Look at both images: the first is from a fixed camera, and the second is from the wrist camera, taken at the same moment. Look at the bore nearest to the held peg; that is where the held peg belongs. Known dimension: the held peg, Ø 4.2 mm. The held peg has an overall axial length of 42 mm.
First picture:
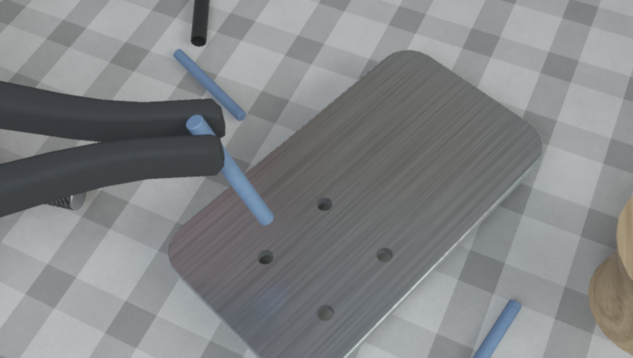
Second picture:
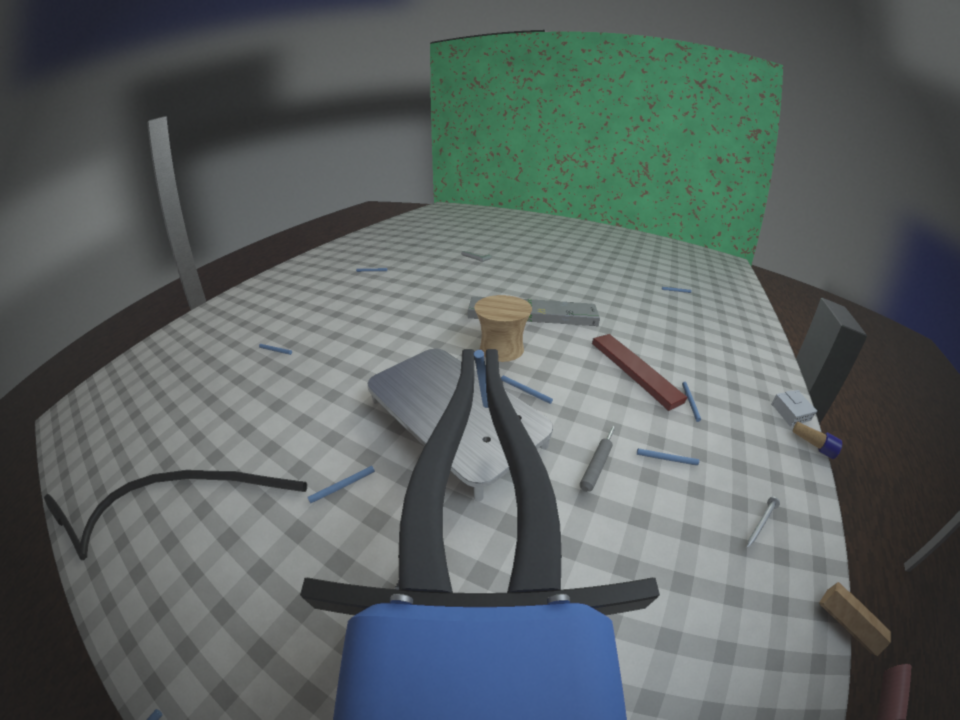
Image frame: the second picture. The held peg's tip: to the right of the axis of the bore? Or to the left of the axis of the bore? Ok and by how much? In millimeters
0.2 mm left
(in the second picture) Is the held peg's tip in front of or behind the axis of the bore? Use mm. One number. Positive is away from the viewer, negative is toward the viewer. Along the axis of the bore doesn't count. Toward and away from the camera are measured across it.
2.7
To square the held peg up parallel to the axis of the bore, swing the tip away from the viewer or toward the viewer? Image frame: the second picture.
Toward
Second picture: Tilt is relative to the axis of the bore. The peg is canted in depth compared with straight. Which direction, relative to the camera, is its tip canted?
Away from the camera
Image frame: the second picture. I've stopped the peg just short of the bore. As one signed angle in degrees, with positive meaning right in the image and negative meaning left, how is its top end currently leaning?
-5°
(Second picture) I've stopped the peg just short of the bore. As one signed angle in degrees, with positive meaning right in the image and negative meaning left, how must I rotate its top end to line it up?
5°
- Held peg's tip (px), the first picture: (266, 218)
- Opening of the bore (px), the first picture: (265, 257)
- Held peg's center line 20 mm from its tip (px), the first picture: (235, 177)
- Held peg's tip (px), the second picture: (486, 404)
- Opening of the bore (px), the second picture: (486, 439)
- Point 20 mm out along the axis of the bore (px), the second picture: (487, 413)
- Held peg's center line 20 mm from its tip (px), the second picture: (483, 383)
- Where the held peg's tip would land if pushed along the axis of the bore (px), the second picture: (486, 436)
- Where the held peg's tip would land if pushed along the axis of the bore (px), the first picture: (274, 256)
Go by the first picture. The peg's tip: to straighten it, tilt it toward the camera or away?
Away, by 9°.
